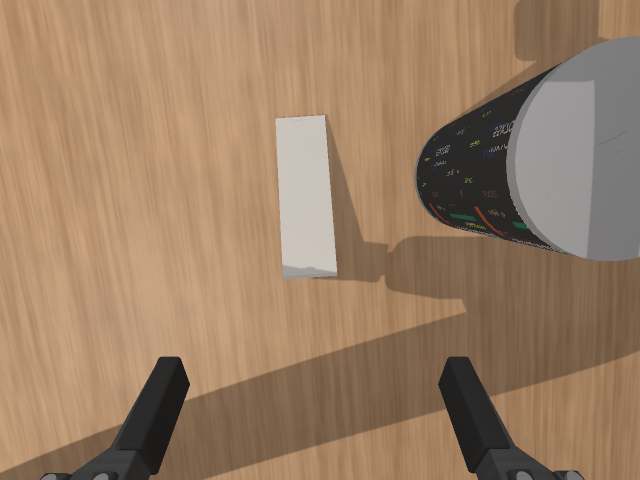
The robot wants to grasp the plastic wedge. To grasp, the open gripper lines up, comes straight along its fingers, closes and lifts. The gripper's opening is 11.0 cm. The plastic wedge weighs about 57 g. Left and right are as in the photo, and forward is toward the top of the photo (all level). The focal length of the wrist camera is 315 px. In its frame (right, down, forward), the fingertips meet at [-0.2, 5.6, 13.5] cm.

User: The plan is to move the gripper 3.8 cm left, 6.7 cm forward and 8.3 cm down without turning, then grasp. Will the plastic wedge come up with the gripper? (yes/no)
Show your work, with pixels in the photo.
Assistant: Open fingertips: [172, 207] and [340, 208]
Their height above the table: 0.9 cm
Way in: clear.
The fingers overlap it by 2.6 cm from their tips.
Width at the pads: 3.1 cm
Once gripped, the pads press on it head-on.
Weight: about 57 g
Center of mass: [306, 215]
The pads can hold that.
Answer: yes

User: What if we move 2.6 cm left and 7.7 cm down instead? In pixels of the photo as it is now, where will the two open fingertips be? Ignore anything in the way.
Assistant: [193, 307] and [357, 308]

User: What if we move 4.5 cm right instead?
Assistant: [291, 370] and [545, 370]

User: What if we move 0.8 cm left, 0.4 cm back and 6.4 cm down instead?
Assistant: [215, 320] and [389, 320]

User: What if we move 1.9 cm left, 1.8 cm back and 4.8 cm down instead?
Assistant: [188, 354] and [376, 354]

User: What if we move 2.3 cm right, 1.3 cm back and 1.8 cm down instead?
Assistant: [248, 375] and [472, 374]

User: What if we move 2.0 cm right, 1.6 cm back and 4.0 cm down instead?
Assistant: [252, 358] and [447, 358]

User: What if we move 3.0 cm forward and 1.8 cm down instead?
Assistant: [197, 290] and [430, 290]

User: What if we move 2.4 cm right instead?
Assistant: [242, 370] and [497, 370]
